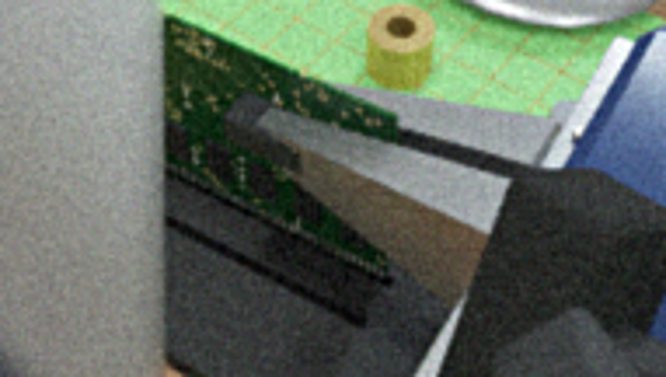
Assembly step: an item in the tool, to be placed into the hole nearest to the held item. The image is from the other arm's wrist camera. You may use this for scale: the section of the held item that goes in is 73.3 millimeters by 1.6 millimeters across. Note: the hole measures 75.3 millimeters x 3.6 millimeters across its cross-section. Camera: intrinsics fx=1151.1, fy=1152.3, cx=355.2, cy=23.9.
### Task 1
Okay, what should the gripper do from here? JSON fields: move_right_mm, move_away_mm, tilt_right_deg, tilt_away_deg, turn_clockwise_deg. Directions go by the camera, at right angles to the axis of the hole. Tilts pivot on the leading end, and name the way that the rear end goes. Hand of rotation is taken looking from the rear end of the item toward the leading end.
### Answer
{"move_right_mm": 1.0, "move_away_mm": -0.8, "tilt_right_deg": 0, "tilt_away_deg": 0, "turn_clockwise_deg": 0}
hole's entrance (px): (273, 223)
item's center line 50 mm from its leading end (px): (263, 95)
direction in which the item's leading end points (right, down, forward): [-0.02, 0.71, 0.70]
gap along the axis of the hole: 1.4 mm
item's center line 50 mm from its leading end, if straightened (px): (263, 95)
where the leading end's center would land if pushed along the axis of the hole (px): (269, 220)
